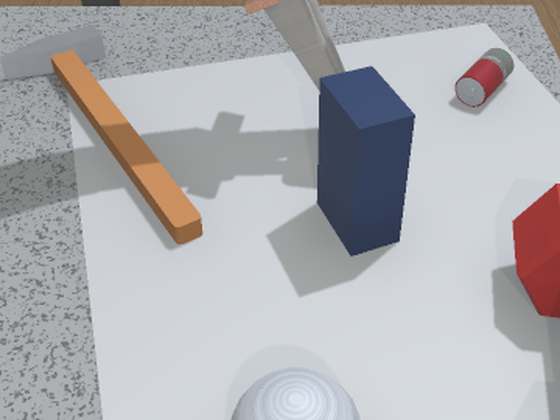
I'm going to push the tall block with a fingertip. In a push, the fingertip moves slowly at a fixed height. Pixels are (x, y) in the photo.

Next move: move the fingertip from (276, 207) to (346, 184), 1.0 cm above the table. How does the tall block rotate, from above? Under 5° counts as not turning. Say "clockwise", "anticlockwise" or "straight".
clockwise
